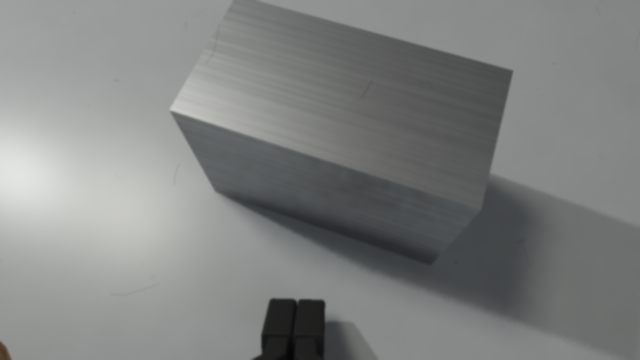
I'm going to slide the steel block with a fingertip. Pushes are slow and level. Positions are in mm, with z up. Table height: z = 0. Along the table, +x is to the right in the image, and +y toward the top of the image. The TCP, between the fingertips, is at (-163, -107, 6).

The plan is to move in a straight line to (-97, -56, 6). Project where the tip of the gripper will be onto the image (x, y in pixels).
(462, 186)

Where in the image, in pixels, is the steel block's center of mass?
(340, 140)

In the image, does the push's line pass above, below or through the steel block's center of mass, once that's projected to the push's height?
Below it

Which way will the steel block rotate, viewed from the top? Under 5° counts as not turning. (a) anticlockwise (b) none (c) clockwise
a
